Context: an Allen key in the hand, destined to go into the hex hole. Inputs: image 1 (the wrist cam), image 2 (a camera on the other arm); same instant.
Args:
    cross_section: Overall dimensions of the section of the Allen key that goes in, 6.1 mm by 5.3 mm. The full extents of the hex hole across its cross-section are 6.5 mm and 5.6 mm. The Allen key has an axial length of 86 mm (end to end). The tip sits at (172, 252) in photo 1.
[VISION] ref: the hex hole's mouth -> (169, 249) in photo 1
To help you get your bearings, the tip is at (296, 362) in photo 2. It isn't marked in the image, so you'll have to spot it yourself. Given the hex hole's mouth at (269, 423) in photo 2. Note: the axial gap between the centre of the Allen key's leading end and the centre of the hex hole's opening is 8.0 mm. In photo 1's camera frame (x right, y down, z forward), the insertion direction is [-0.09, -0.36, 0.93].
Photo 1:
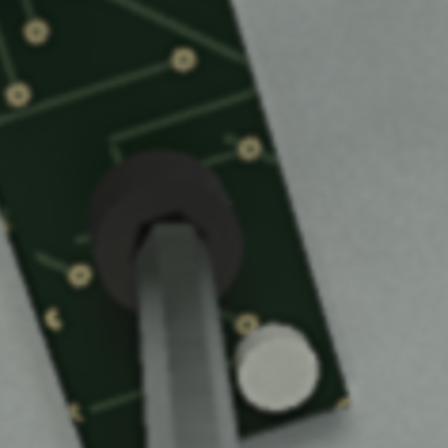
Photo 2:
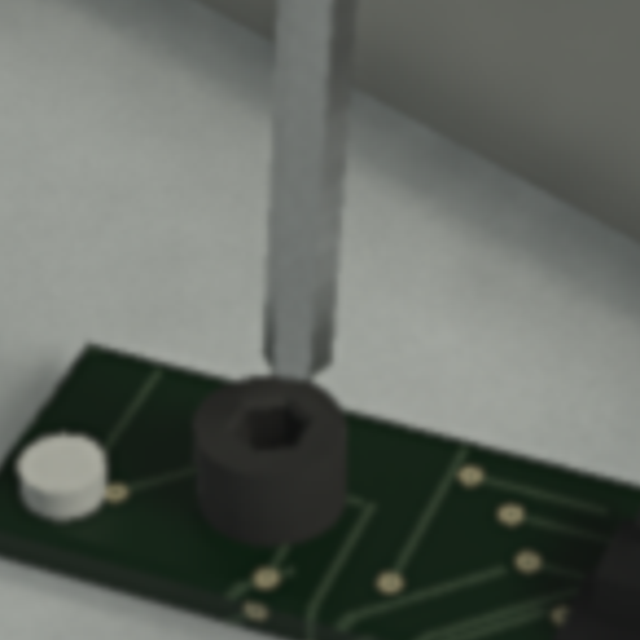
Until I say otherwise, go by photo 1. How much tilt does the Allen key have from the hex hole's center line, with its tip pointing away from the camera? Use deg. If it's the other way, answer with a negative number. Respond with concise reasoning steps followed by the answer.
If it were straight, the Allen key would be seen about 22° from end-on
It's seen about 20° from end-on
Its tail end leans 22 - 20 = 2° towards the camera, so its tip points away from the camera
=> 2
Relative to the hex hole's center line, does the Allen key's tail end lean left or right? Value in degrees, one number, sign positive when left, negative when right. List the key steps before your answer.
Tip at (172, 252)
30 mm back along its center line: (187, 393)
If it were straight, that would be at (223, 401)
The difference has a component of 31.8 px left
At about 13.81 px/mm, that's 31.8 / 13.81 = 2.3 mm
Its tail end leans asin(2.3 / 30) = 4° that way, so its tip points right
=> 4
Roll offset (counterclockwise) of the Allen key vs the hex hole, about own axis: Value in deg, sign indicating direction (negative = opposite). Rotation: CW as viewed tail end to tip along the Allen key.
-17
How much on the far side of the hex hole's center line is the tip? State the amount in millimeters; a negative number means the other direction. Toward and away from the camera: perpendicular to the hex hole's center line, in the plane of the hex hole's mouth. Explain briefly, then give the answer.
Photo 1: tip at (172, 252), hex hole at (169, 249)
Photo 2: tip at (296, 362), hex hole at (269, 423)
Let g be the gap along the axis, d the offset away from photo 1's camera, and s the offset to the right in photo 1
s ≈ 0.2 mm
In photo 1 it looks 0.3 mm out along the axis: 0.38 g + 0.93 d = 0.3
In photo 2 it looks 5.1 mm out along the axis: 0.75 g + 0.27 d - 0.6 s = 5.1
Solving: g = 8.0 mm, d = -3.0 mm
=> -3.0
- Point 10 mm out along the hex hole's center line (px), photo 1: (183, 291)
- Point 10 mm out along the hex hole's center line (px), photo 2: (265, 335)
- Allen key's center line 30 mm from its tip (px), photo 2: (314, 56)
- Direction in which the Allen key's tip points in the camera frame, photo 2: [-0.03, 0.77, 0.64]
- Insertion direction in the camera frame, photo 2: [0.04, 0.74, 0.68]
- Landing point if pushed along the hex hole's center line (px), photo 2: (299, 432)
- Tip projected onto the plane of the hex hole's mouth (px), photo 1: (161, 220)
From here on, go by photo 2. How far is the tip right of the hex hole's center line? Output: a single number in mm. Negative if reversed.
2.6
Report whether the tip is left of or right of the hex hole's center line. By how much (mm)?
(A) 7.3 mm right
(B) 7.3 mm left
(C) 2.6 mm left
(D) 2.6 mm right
D
